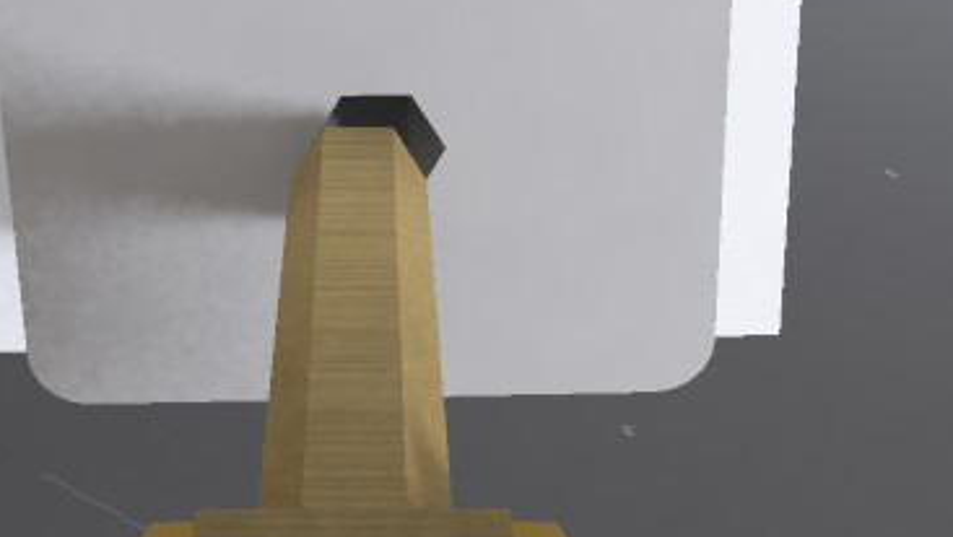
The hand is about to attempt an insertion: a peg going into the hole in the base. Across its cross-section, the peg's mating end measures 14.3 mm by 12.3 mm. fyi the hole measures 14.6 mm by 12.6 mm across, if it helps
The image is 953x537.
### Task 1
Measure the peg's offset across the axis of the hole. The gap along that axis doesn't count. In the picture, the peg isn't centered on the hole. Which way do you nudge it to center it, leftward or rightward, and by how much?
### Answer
Rightward, 2.0 mm

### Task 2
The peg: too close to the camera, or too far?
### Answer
Too far

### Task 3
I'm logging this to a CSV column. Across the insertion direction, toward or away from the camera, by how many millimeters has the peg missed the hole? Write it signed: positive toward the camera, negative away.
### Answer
-2.3
